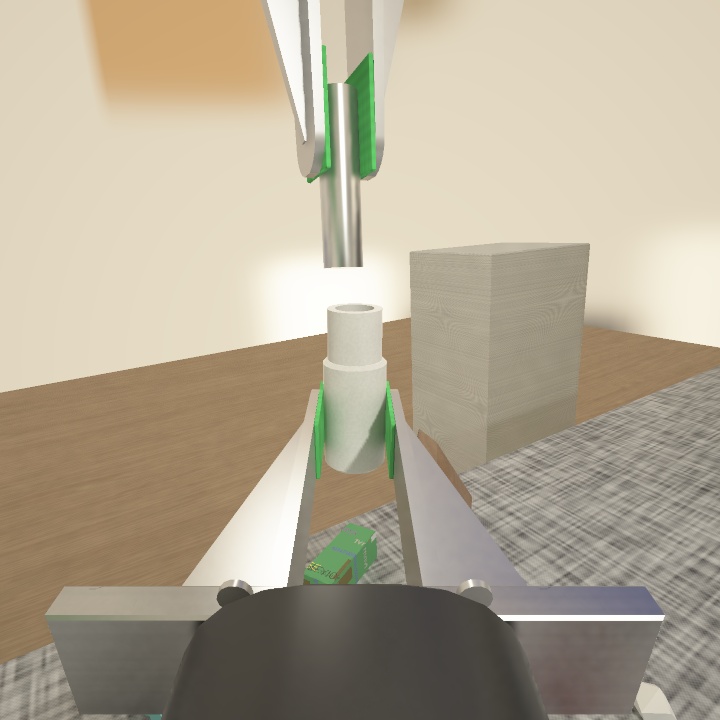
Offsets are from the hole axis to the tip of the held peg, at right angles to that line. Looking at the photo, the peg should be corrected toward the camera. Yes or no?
No

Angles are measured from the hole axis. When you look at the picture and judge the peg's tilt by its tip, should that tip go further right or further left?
The tip should go further left.

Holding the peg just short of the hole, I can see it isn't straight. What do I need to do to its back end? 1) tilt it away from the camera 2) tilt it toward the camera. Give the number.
2

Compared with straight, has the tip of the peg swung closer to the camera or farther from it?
closer

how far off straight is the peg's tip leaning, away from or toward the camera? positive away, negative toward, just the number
-8.0°

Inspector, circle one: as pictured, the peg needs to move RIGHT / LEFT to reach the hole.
Right

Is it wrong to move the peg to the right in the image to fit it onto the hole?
No
